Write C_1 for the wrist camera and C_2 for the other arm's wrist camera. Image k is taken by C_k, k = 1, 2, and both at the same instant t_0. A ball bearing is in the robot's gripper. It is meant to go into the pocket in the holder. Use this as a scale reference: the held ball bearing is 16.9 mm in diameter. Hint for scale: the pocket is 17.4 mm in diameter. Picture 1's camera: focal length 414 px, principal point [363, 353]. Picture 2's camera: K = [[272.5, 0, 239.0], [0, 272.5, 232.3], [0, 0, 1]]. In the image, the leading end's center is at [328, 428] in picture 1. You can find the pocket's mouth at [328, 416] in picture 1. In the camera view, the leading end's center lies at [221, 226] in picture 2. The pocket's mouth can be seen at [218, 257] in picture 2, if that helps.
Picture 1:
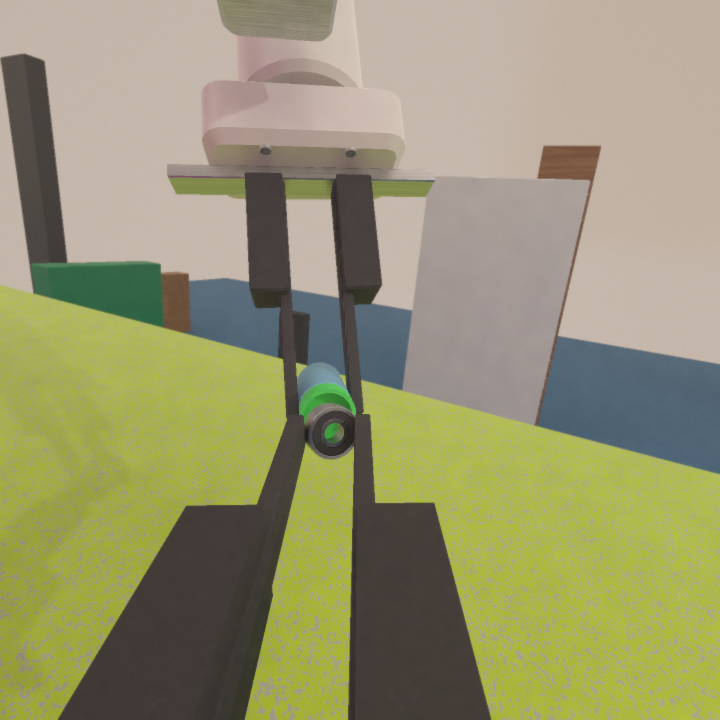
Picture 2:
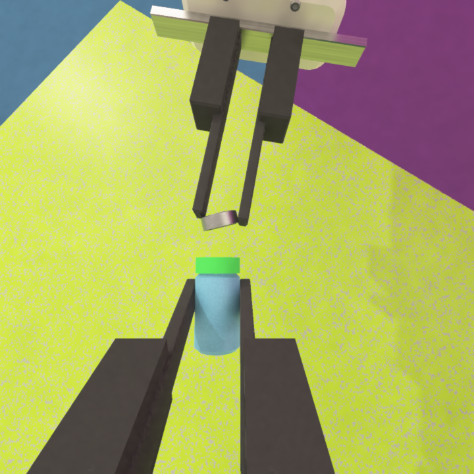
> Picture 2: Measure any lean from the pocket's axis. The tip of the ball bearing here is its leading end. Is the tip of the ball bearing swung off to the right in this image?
Yes.

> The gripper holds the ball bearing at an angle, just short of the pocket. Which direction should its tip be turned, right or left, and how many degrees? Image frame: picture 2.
Left, 14 degrees

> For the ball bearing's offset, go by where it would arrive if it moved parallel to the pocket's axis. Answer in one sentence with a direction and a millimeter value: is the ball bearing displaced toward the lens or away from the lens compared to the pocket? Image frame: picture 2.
It is displaced 1.4 mm toward the lens.

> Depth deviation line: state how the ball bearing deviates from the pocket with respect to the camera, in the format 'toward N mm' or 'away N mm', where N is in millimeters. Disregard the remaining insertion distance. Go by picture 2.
toward 1.4 mm

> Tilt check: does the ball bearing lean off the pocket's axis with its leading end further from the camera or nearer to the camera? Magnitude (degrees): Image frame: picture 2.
6° further

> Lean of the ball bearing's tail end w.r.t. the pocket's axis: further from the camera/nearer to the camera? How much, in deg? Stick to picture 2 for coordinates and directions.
6° nearer
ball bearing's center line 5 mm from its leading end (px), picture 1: [333, 432]
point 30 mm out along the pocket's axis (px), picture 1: [338, 453]
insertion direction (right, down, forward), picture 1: [-0.19, -0.22, 0.96]
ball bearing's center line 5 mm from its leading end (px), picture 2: [218, 216]
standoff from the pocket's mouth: 14.2 mm
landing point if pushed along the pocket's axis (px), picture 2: [221, 257]
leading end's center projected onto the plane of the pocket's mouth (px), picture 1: [324, 412]

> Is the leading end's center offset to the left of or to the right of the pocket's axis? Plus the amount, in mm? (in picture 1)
1.2 mm left

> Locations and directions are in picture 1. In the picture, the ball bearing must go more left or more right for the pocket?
More right
